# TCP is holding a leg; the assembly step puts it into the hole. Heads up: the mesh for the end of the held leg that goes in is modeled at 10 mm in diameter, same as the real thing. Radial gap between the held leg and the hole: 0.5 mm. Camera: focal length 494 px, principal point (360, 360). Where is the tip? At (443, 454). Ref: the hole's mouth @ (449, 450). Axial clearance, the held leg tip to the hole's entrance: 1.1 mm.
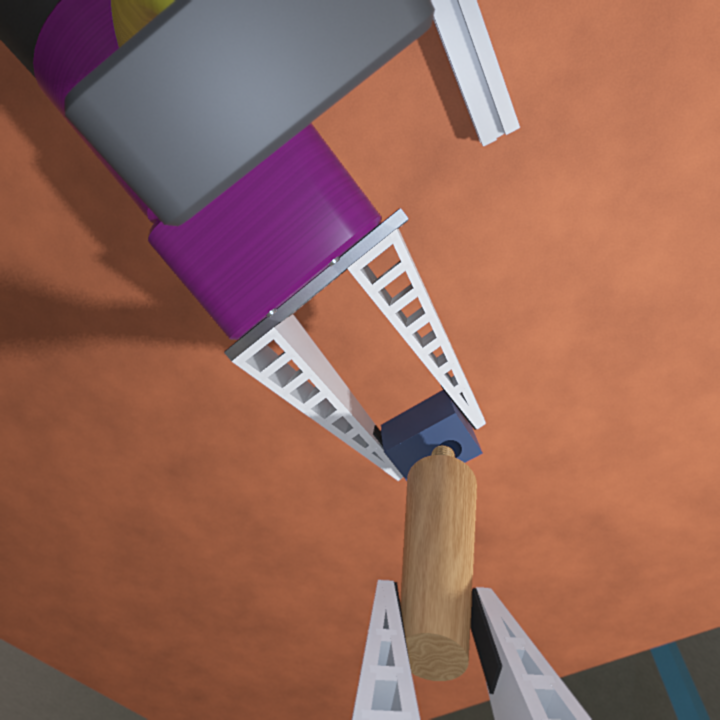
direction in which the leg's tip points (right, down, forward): [0.18, -0.41, 0.89]

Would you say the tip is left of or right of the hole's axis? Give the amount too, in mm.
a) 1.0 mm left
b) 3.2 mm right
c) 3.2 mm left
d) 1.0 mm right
c

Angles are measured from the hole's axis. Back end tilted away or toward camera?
toward

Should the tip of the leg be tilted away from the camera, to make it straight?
No
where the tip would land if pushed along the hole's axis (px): (442, 453)

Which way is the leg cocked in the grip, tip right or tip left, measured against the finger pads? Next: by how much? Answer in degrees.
right, 12°
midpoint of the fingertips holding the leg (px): (431, 597)

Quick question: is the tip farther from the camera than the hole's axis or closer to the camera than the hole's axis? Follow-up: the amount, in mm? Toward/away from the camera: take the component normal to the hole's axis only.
farther, 0.5 mm
